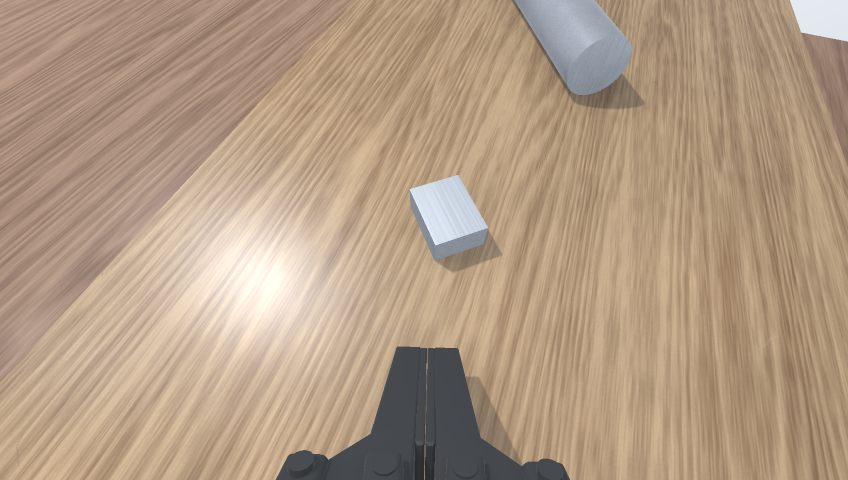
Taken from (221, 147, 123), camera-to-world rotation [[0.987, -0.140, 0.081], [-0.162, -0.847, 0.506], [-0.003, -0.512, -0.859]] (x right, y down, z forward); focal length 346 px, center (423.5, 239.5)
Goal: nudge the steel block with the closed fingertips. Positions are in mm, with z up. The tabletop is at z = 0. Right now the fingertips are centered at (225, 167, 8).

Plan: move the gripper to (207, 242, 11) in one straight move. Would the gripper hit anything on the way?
No.
